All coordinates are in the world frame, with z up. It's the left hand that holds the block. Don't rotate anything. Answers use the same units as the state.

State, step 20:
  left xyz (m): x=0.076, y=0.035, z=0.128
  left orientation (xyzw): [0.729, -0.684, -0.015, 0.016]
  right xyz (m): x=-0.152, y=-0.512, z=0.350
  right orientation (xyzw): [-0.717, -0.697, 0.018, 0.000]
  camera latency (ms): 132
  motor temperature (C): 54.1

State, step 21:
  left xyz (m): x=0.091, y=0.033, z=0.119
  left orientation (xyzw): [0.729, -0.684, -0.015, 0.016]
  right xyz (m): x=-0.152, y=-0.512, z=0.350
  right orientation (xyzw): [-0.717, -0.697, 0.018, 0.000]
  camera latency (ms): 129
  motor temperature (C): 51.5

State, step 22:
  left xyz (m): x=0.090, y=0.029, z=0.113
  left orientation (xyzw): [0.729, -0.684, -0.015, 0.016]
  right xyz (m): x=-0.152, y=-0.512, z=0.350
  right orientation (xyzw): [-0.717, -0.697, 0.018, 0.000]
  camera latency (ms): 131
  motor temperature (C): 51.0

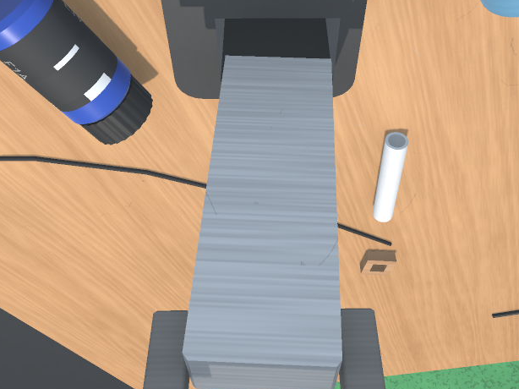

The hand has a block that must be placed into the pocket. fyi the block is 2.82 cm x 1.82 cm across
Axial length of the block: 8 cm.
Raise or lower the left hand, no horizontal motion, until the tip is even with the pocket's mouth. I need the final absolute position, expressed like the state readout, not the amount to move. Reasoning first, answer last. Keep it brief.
Now at x=0.090, y=0.029, z=0.113
Move by x=0.000, y=0.000, z=-0.005
x: 0.090 + 0.000 = 0.090
y: 0.029 + 0.000 = 0.029
z: 0.113 - 0.005 = 0.108
=> x=0.090, y=0.029, z=0.108
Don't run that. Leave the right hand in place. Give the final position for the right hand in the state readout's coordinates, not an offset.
x=-0.152, y=-0.512, z=0.350
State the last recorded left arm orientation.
[0.729, -0.684, -0.015, 0.016]
